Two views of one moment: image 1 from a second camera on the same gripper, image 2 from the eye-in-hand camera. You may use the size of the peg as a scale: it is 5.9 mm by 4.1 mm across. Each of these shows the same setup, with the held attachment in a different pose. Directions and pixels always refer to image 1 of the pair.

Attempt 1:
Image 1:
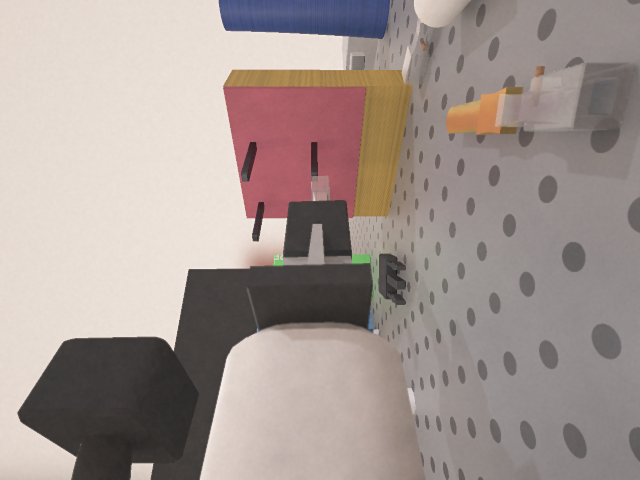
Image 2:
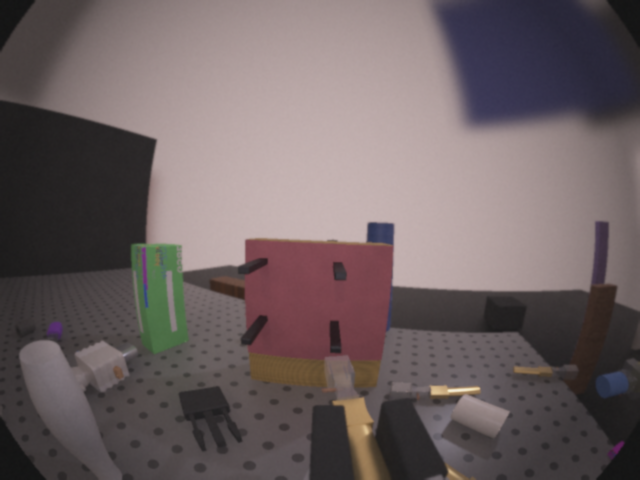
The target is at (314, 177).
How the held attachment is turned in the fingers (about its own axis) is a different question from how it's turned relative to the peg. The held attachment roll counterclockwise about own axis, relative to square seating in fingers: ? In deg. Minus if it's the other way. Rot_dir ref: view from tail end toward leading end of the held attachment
0
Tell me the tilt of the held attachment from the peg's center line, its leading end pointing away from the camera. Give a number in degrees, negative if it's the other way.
7
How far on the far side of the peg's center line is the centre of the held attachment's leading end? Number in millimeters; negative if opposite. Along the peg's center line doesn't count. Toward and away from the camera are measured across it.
-0.1
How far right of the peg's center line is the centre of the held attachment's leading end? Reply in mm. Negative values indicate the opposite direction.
3.4
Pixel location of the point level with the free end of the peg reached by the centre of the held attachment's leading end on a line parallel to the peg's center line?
(320, 177)
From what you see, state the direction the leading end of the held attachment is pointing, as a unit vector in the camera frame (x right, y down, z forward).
[-0.01, -0.59, 0.81]

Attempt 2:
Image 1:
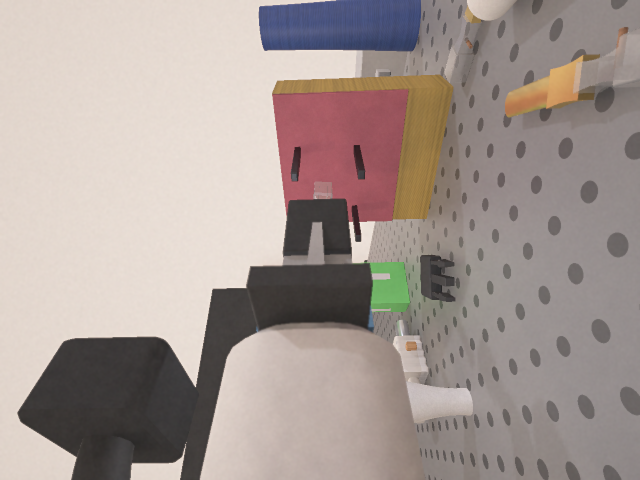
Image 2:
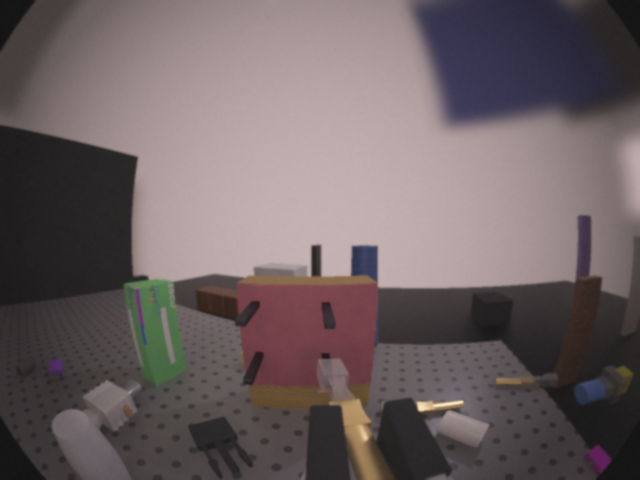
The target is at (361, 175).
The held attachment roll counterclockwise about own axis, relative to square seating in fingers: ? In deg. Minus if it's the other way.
-4
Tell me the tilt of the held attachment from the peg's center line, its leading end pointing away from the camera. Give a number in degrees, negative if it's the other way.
7
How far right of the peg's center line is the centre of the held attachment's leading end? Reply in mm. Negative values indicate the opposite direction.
-22.8
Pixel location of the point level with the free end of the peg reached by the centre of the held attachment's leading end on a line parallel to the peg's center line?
(322, 179)
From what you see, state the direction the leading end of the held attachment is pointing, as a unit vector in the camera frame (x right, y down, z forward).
[0.02, -0.53, 0.85]

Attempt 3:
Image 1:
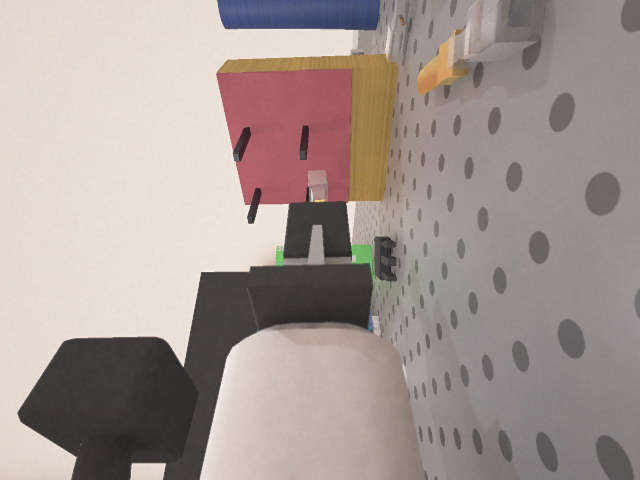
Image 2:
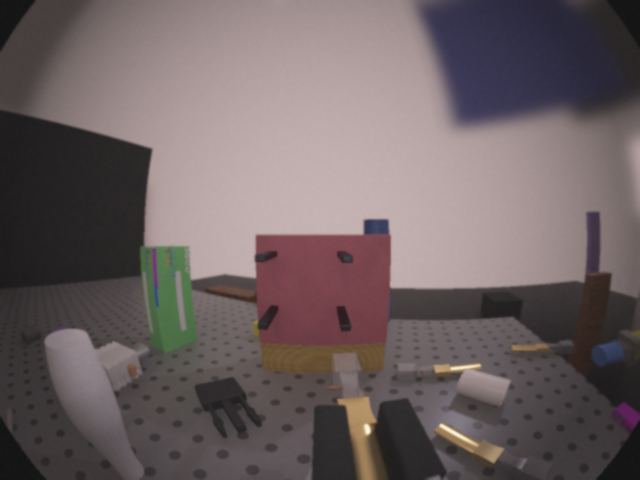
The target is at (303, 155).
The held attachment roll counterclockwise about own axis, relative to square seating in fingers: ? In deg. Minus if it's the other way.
0
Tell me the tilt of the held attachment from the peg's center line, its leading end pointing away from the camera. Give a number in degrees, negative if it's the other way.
2
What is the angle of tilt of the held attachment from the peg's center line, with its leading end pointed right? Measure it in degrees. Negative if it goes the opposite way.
-4
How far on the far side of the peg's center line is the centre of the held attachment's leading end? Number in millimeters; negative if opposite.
2.1
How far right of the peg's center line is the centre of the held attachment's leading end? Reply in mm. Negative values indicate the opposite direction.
8.9
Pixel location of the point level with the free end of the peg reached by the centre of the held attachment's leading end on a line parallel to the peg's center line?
(317, 160)
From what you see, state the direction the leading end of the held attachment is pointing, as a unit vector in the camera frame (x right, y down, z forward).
[-0.05, -0.63, 0.77]

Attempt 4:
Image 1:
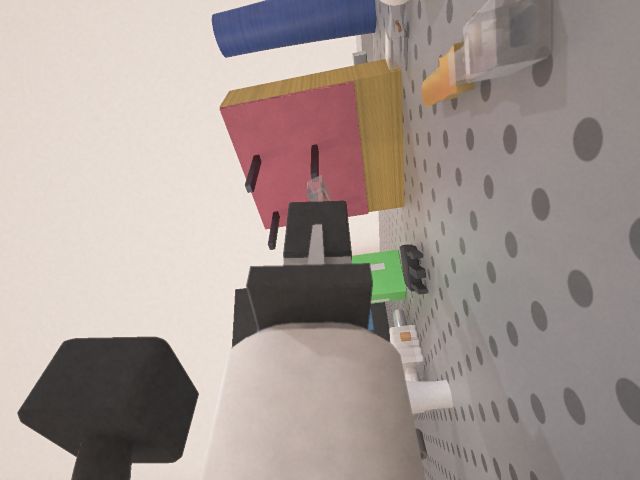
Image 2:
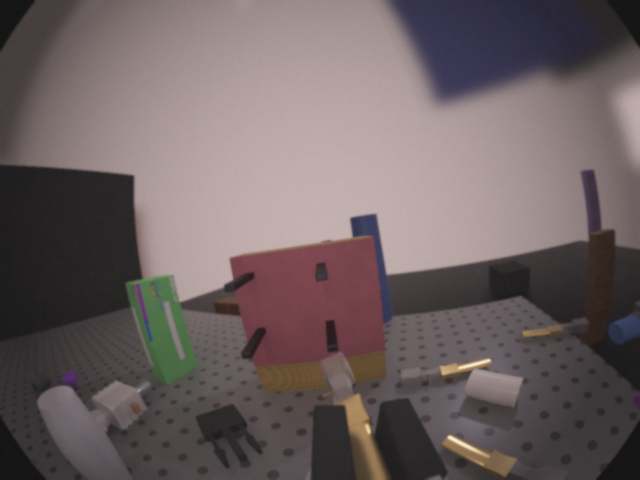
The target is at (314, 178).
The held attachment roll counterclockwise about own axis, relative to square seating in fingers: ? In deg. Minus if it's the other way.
26
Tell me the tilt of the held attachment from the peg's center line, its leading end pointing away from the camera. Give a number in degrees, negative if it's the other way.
6
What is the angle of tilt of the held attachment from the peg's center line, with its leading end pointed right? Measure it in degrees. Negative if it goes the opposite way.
-1
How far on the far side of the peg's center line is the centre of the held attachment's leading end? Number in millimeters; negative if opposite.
-0.4
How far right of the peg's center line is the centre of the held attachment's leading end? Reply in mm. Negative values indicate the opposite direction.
2.5
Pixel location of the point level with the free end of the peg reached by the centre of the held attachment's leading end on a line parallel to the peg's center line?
(319, 177)
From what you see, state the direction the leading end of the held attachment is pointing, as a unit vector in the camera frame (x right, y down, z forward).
[-0.03, -0.58, 0.82]

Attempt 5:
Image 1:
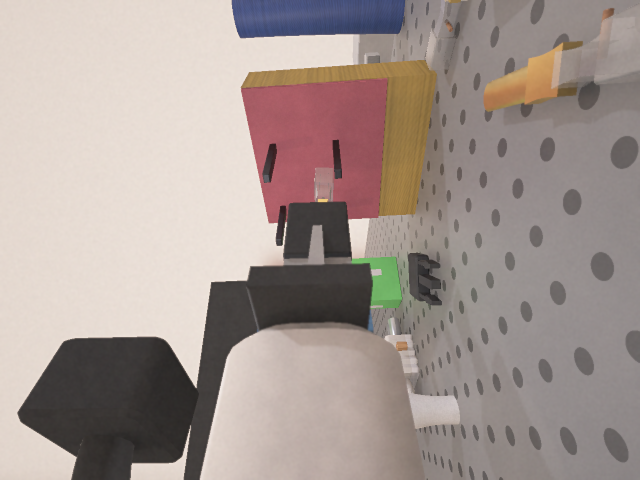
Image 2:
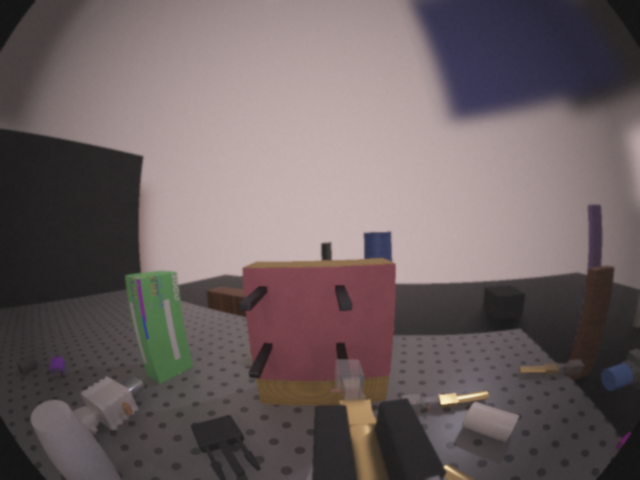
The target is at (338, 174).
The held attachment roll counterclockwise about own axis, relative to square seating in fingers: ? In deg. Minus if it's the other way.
-2
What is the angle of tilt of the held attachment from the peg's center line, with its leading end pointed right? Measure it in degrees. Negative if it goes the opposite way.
2
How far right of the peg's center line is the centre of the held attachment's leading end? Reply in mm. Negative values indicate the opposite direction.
-7.5
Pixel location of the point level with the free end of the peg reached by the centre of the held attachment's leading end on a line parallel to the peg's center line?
(324, 175)
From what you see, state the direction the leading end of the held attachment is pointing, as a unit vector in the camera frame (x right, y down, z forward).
[0.04, -0.66, 0.75]

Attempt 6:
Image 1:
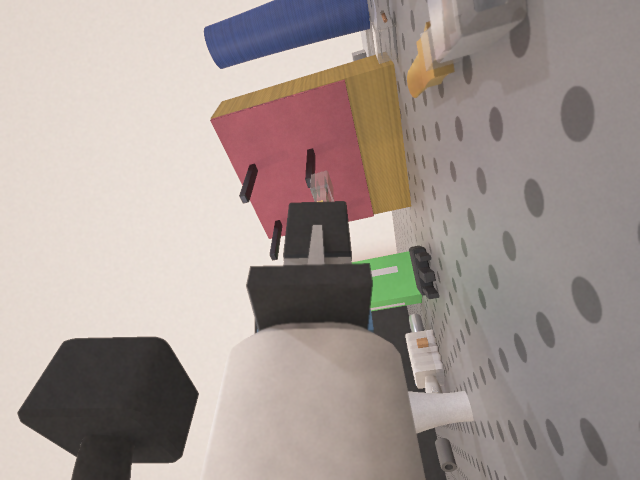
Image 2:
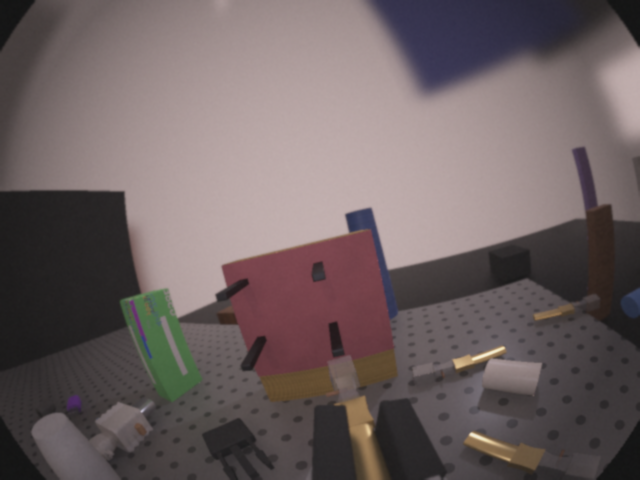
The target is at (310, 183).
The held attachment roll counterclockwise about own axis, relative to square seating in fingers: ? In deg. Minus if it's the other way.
16
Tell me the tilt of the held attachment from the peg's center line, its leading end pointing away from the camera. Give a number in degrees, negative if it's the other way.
2
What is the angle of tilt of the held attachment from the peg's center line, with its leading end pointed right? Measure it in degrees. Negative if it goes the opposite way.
1
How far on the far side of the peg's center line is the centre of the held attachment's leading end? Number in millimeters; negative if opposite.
-1.9
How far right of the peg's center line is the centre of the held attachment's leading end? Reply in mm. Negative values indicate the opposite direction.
6.7
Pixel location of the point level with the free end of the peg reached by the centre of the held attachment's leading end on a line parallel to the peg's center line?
(322, 180)
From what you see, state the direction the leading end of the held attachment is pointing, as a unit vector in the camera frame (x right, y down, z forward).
[0.01, -0.62, 0.78]
